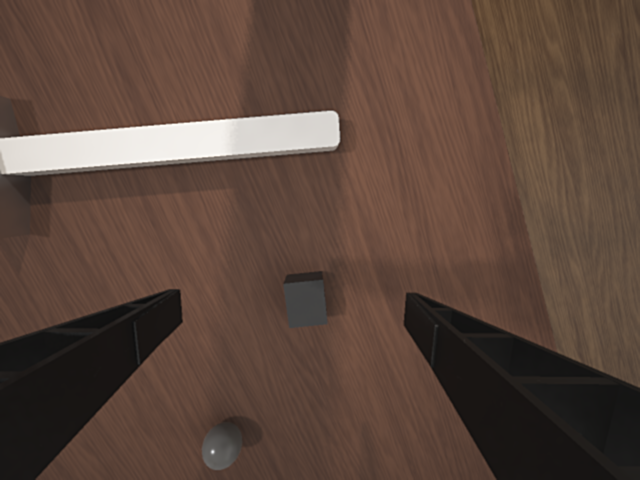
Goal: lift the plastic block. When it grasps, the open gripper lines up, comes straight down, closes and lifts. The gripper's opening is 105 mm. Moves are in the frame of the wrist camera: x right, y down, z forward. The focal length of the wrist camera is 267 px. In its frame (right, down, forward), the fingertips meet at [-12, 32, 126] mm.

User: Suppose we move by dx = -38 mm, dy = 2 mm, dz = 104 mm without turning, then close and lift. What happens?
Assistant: A finger hits the plastic block on the way in.

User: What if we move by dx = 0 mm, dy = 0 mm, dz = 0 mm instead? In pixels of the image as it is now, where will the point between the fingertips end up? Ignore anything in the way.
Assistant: [293, 307]

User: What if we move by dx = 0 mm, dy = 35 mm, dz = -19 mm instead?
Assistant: [288, 405]
